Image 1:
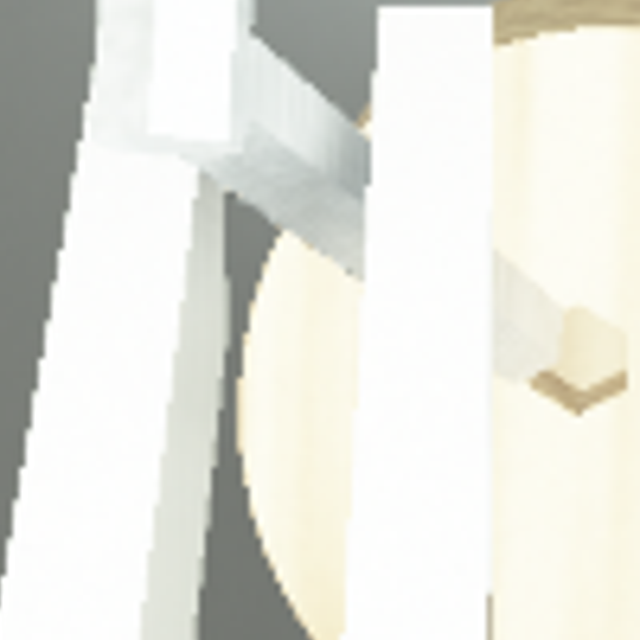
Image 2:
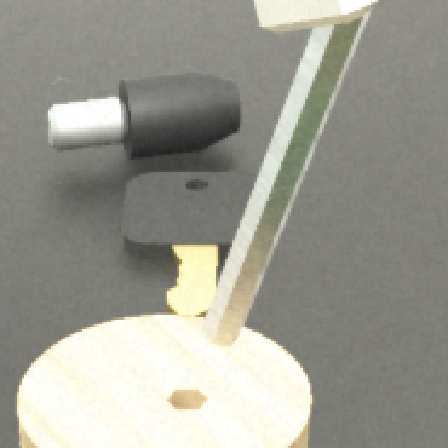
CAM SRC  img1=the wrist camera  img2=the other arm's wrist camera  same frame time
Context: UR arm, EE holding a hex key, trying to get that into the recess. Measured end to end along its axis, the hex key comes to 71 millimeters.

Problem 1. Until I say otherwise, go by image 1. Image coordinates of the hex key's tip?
[517, 332]

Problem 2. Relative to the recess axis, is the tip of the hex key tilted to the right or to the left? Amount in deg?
right, 5°

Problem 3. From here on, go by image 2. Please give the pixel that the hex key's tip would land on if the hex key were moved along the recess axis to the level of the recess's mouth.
[217, 405]

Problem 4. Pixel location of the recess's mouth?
[187, 399]

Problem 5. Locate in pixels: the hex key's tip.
[219, 335]

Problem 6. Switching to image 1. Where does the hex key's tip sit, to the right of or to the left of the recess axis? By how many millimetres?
left, 2.2 mm

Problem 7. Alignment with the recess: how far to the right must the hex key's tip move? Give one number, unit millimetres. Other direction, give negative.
2.2

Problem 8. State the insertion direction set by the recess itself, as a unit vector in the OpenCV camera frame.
[0.07, 0.05, 1.00]

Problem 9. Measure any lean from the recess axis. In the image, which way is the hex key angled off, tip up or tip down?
Tip down

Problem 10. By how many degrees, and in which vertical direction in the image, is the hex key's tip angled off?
17° down

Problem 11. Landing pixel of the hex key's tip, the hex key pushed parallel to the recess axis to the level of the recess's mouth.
[531, 289]

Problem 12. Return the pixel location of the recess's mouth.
[577, 359]

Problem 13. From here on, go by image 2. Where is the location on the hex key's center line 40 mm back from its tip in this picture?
[329, 50]

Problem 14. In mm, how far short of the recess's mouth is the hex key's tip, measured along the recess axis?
10.3 mm

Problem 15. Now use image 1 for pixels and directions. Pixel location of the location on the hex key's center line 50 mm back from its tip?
[296, 161]

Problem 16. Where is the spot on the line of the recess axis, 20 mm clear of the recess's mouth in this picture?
[554, 455]

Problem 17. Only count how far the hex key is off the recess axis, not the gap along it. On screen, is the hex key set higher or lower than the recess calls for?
higher

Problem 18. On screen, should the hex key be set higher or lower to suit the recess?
lower

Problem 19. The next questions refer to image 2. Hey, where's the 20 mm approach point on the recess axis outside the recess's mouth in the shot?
[188, 257]

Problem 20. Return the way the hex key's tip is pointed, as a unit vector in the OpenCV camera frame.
[-0.14, 0.59, 0.80]

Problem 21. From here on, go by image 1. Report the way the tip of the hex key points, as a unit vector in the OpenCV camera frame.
[0.15, 0.34, 0.93]

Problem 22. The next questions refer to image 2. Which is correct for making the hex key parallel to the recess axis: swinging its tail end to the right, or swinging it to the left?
left

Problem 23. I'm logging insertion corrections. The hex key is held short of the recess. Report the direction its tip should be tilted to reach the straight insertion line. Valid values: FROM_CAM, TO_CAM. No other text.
TO_CAM
